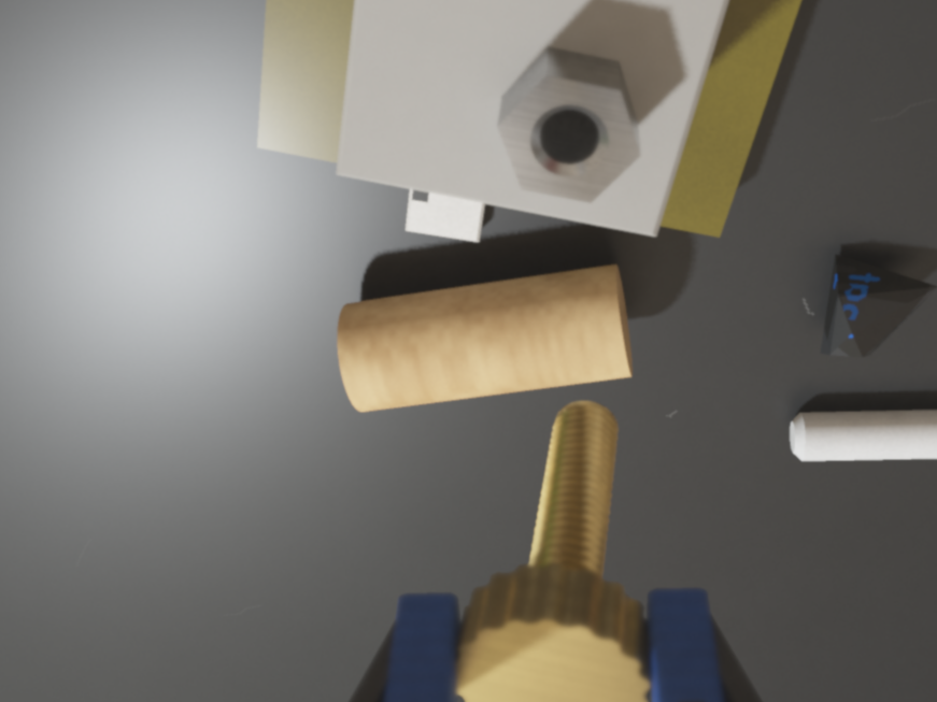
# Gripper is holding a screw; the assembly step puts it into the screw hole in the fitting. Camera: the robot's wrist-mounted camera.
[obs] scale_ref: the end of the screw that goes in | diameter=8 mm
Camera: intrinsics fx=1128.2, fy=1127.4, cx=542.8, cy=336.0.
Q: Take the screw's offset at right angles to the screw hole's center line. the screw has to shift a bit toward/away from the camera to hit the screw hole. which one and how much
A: toward, 21.0 mm

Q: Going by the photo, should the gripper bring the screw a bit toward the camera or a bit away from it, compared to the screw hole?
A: A bit toward the camera, 21.0 mm.

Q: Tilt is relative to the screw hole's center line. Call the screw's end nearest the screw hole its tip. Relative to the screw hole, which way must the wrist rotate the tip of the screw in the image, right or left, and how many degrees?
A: Left, 5 degrees

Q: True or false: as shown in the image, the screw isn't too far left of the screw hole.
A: True

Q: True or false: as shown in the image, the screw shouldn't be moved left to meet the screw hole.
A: False
